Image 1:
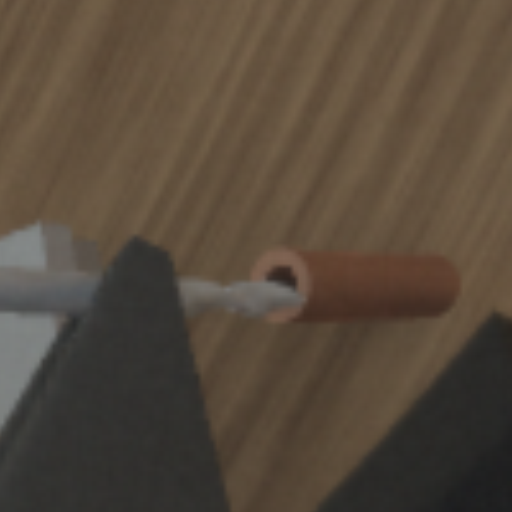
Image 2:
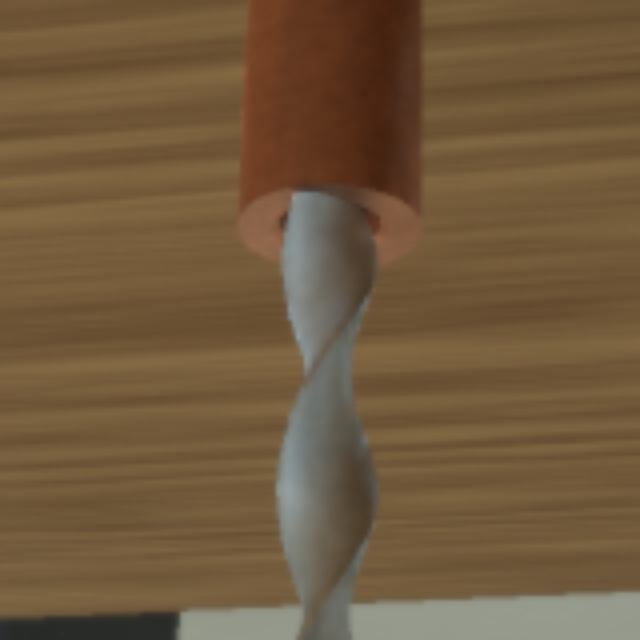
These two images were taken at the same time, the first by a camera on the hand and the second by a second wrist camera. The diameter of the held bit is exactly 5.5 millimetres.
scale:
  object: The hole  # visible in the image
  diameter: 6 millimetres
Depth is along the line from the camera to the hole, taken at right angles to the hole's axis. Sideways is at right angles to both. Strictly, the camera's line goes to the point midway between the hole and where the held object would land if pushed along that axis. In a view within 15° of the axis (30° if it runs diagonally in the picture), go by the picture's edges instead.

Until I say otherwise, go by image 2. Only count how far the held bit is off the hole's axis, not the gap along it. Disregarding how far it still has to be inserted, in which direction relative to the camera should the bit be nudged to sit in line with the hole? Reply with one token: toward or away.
away
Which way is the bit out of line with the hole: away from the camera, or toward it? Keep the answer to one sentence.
It is out of line toward the camera.
